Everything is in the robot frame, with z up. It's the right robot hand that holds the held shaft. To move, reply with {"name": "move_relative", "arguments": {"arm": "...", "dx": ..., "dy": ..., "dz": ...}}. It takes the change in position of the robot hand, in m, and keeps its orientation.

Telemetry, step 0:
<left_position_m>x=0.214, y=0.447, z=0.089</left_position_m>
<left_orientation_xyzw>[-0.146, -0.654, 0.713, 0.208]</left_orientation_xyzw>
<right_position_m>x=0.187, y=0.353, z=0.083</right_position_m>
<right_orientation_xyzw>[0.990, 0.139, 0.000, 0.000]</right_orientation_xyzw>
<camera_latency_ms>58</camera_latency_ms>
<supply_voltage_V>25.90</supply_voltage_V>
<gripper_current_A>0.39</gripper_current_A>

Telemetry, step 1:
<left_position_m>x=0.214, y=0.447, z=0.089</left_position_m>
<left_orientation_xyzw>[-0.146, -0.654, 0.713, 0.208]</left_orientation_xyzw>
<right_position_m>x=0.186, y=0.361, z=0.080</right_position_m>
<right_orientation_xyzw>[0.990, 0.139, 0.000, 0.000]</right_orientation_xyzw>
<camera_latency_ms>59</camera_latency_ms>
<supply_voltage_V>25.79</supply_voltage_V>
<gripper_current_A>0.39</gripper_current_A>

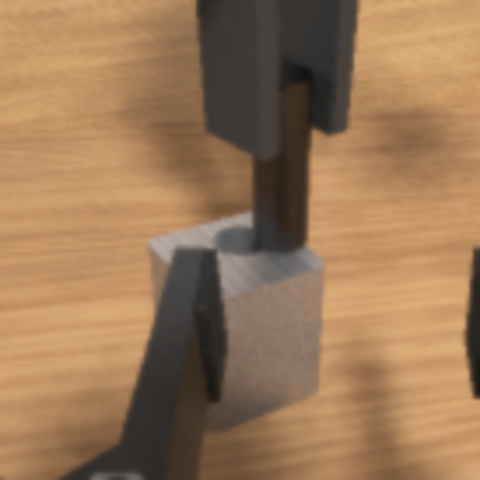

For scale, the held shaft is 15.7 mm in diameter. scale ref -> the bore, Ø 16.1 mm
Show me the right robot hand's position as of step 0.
x=0.187, y=0.353, z=0.083

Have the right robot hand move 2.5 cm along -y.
{"name": "move_relative", "arguments": {"arm": "right", "dx": 0.000, "dy": -0.025, "dz": 0.000}}
